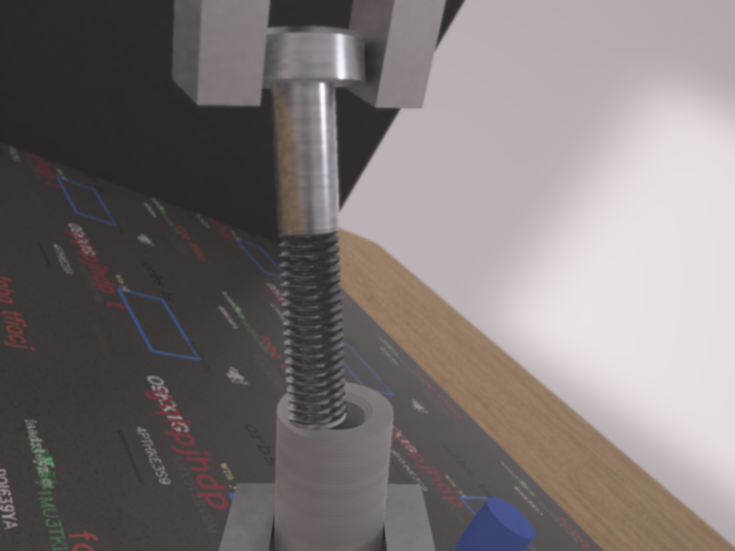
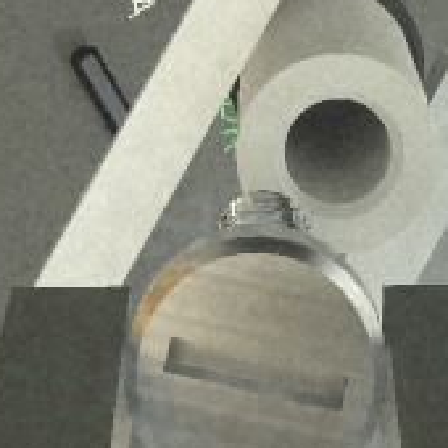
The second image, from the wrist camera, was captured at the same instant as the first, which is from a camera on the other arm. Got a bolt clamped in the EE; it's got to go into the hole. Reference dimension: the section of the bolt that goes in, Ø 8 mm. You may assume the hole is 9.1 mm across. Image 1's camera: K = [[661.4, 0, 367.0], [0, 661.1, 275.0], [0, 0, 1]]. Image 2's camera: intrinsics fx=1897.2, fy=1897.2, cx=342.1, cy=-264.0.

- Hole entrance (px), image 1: [335, 409]
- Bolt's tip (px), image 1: [317, 418]
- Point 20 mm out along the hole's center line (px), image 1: [342, 282]
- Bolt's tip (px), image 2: [263, 237]
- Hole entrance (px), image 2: [338, 154]
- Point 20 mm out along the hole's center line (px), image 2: [349, 228]
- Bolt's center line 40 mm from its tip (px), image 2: [257, 340]
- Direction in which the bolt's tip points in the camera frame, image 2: [-0.03, 0.10, 0.99]
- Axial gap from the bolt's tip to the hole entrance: 3 mm
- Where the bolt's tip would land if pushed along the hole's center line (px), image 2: [263, 225]
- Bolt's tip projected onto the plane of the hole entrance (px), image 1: [316, 440]
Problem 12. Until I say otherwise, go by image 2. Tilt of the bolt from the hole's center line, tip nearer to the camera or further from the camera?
Further
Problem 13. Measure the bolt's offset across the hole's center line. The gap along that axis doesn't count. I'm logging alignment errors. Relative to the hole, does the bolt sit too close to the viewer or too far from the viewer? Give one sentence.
It sits too far from the viewer.
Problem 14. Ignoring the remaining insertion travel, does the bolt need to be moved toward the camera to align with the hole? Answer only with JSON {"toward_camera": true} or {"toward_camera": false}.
{"toward_camera": true}
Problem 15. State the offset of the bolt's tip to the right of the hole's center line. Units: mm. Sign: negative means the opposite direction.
-7
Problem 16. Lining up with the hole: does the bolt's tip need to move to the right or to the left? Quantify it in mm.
Right, 7 mm
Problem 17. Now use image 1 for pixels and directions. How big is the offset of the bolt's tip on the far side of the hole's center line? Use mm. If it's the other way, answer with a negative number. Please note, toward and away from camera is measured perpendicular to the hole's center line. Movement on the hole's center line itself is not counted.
-8
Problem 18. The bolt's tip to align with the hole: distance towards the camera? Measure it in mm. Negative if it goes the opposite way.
-8
